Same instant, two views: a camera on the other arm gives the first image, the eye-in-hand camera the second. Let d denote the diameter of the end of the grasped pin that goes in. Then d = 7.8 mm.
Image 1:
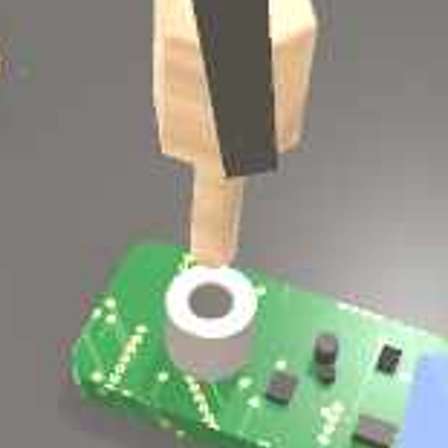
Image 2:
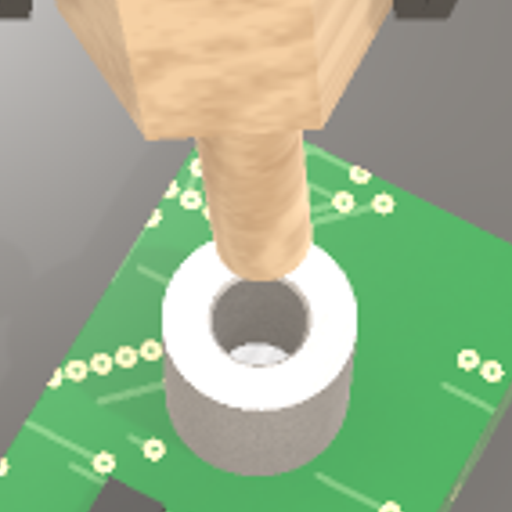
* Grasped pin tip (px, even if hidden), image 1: (212, 252)
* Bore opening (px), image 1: (211, 300)
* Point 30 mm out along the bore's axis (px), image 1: (215, 193)
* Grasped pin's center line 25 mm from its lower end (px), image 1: (220, 164)
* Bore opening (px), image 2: (259, 318)
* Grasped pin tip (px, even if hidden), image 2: (263, 240)
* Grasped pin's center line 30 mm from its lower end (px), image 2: (236, 45)
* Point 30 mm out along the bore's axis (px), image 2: (266, 141)
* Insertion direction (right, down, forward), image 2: [0.00, 0.23, 0.97]
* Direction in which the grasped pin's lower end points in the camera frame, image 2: [0.08, 0.21, 0.97]
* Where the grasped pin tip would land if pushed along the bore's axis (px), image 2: (260, 317)
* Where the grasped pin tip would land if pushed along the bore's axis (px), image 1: (210, 300)

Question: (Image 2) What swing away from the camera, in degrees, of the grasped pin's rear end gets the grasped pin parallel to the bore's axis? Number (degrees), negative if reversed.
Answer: +1.3

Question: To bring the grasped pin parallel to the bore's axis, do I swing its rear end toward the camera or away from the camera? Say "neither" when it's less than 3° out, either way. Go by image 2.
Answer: neither

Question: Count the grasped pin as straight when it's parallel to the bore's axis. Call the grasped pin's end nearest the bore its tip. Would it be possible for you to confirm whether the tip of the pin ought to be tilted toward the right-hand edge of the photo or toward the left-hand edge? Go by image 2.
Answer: It ought to be tilted toward the left-hand edge.

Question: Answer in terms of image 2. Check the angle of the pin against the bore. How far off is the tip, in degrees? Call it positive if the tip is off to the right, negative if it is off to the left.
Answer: +4.5°
